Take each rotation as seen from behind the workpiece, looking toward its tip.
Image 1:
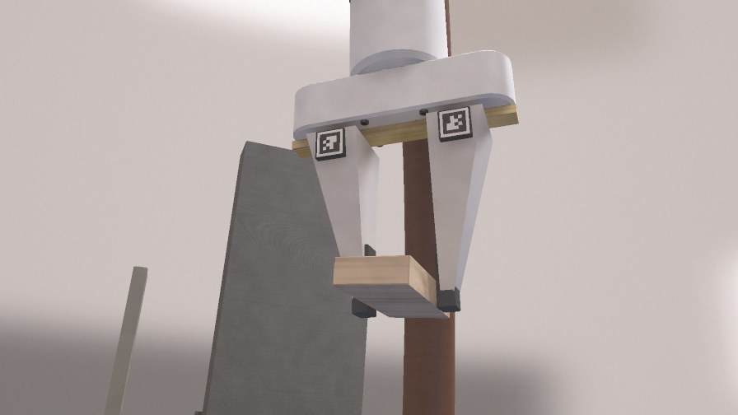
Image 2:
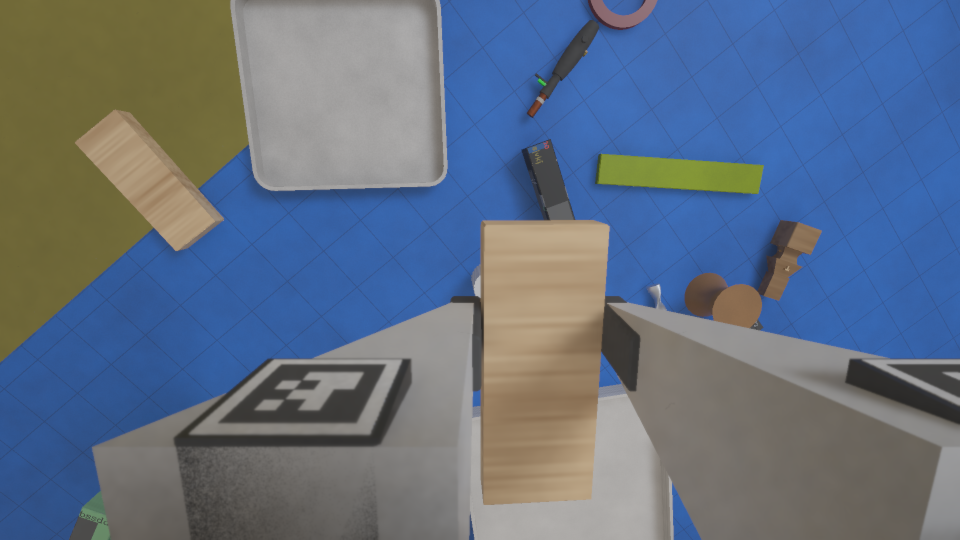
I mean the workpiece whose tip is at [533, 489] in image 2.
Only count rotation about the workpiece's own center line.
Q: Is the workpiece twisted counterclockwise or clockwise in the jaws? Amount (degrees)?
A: counterclockwise, 4°
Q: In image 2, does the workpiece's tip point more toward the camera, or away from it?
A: away
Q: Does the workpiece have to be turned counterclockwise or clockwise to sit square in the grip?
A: clockwise
